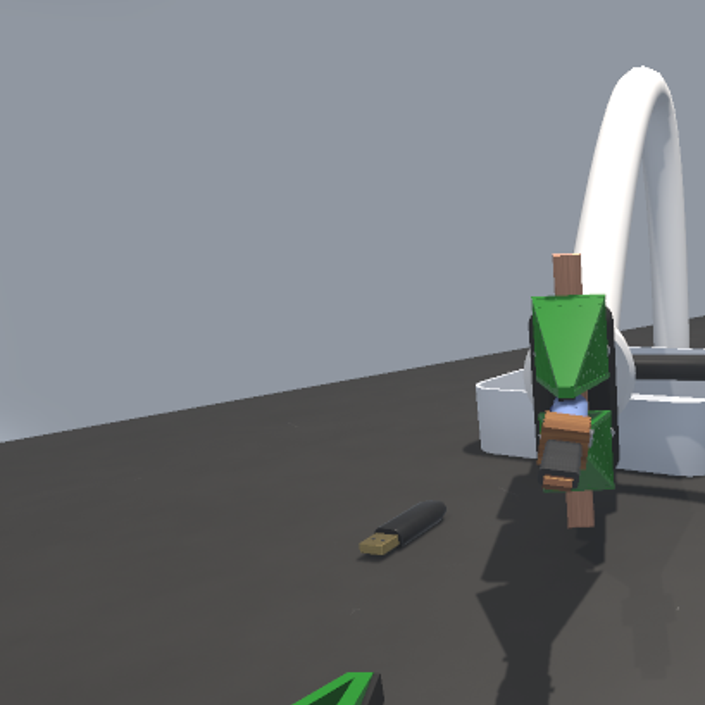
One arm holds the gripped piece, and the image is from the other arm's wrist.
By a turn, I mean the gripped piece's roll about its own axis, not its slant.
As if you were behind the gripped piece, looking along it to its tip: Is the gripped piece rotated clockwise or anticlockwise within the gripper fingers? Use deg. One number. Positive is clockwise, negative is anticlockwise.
-11
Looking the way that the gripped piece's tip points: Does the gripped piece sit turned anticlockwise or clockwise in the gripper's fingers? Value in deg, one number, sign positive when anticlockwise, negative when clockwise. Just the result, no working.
11
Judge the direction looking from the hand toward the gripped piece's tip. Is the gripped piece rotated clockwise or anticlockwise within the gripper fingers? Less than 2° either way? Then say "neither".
anticlockwise
